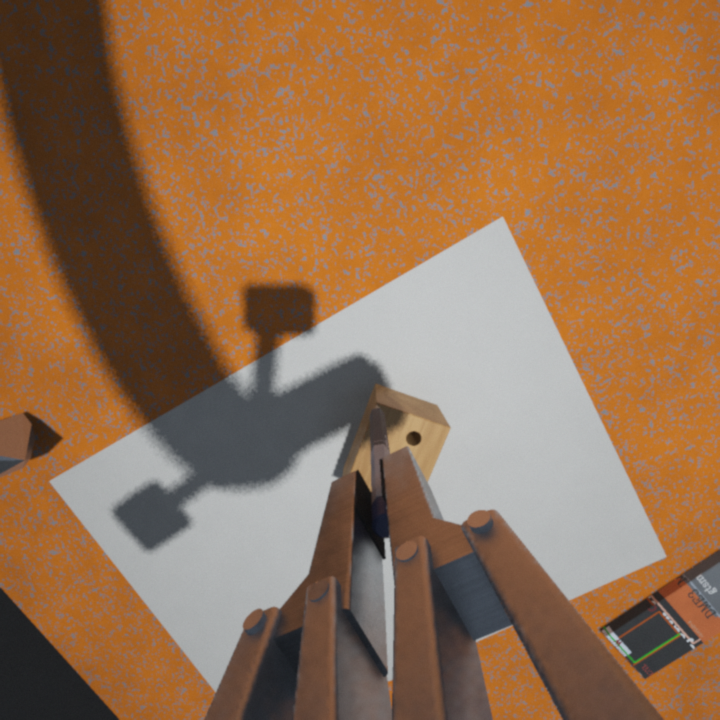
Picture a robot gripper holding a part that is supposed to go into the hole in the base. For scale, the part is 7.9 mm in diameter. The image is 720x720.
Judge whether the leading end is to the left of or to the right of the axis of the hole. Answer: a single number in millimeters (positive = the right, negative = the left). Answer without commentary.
-17
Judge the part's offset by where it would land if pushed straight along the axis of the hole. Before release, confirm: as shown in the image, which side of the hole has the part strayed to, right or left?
Left
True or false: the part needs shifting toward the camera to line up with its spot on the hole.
False
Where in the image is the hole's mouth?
[413, 438]
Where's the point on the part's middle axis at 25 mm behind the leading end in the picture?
[377, 421]
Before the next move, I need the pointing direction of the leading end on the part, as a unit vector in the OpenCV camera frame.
[0.02, -0.19, 0.98]
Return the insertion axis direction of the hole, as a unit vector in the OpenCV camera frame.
[0.02, -0.19, 0.98]
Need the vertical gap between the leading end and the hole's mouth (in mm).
12
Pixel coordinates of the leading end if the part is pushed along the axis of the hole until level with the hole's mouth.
[375, 399]
